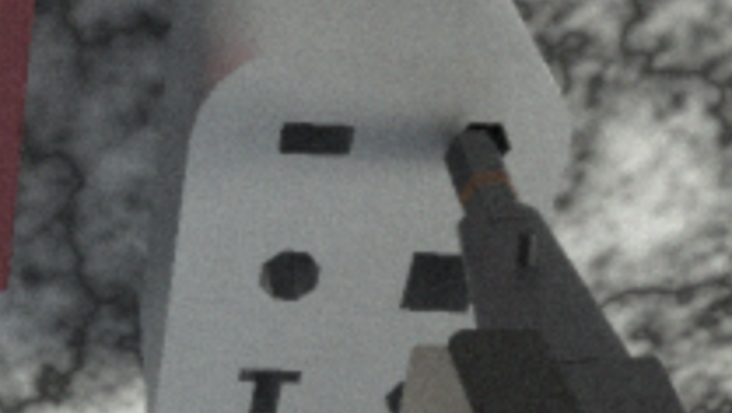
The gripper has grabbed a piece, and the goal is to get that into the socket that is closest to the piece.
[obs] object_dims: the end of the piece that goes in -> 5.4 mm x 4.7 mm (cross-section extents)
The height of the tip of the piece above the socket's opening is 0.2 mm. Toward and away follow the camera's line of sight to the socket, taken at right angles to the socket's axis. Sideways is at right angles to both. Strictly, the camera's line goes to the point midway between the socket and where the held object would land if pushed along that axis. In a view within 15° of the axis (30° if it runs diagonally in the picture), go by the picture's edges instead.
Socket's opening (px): (480, 147)
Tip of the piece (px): (466, 145)
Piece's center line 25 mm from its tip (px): (526, 291)
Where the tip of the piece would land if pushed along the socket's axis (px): (466, 144)
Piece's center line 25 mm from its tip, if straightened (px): (527, 293)

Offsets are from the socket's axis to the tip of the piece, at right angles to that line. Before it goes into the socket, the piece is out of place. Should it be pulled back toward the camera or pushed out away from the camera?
Pushed out

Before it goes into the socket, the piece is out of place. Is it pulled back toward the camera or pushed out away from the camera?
Pulled back

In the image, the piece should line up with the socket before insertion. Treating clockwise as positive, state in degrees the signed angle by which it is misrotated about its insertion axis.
-12°

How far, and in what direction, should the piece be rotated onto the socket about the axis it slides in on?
12 degrees clockwise
